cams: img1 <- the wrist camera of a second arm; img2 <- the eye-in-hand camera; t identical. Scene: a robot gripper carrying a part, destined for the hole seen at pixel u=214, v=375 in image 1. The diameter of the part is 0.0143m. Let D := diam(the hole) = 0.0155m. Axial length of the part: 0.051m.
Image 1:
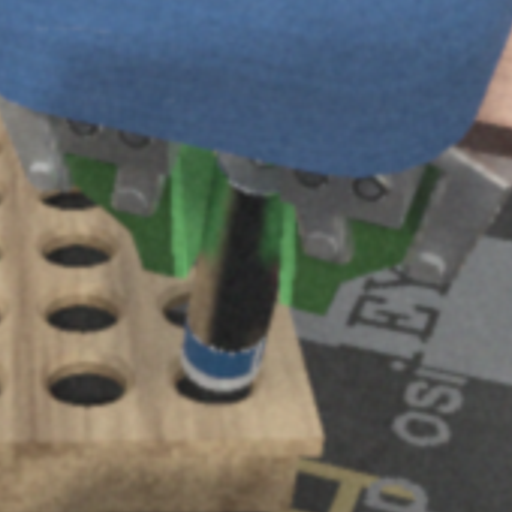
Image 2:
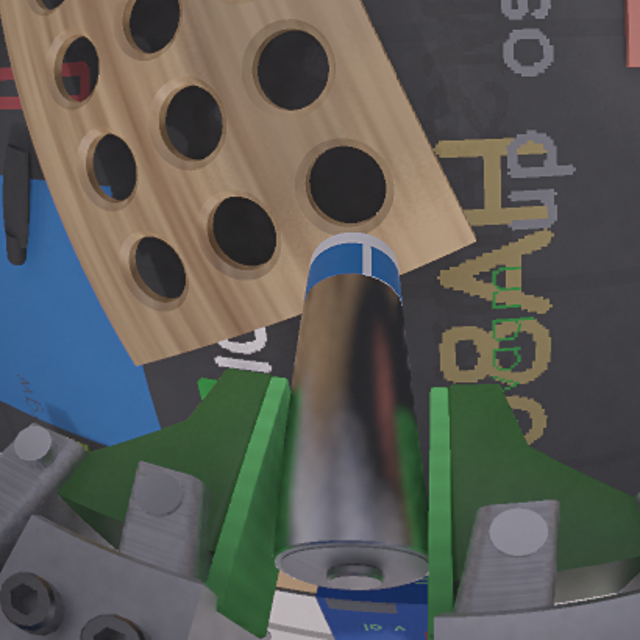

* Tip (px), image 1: (220, 359)
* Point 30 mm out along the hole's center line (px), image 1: (227, 239)
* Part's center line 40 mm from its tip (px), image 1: (254, 204)
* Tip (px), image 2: (354, 267)
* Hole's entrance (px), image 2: (343, 188)
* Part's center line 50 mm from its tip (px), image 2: (355, 571)
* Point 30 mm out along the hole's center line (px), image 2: (293, 233)
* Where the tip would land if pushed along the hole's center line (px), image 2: (366, 245)
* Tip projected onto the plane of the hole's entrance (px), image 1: (214, 412)

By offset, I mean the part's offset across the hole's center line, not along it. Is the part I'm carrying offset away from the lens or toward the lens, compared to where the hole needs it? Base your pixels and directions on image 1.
It's offset toward the lens.

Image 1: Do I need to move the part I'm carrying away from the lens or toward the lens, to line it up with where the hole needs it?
I need to move it away from the lens.

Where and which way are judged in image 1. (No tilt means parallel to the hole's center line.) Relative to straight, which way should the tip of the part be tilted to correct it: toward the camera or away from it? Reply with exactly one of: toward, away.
toward

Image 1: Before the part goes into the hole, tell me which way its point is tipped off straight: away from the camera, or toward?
Away

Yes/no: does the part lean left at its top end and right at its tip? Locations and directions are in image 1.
no
